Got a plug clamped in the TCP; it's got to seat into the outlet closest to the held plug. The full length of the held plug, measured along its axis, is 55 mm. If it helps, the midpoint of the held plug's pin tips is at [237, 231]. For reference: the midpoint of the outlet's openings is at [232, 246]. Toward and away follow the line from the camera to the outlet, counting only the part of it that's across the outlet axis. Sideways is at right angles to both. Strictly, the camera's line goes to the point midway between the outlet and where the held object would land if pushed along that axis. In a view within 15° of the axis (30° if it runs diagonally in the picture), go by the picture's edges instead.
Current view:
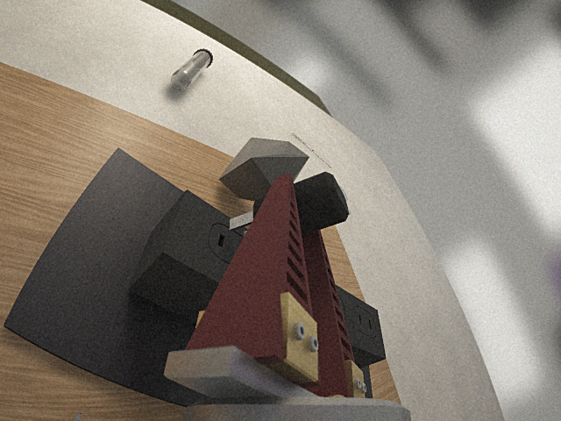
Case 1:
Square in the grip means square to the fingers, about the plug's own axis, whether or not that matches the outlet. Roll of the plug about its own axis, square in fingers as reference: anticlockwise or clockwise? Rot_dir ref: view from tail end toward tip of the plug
anticlockwise
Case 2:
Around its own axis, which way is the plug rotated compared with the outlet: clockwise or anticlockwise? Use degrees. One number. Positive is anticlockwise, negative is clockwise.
11
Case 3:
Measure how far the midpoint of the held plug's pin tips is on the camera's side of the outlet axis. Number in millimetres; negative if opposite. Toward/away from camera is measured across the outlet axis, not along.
-7.4
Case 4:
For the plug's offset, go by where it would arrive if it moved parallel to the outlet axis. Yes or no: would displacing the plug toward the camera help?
Yes
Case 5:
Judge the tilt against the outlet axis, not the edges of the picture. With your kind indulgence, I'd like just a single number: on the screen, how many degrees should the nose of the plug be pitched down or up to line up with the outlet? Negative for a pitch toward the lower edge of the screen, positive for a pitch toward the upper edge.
-18°
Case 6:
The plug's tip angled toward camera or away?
toward
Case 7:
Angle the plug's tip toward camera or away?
away
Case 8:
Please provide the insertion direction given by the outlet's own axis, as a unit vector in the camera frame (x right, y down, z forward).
[-0.67, 0.54, 0.50]
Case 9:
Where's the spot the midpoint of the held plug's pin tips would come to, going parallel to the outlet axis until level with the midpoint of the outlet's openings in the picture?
[234, 234]
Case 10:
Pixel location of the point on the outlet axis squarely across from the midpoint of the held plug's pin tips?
[235, 244]
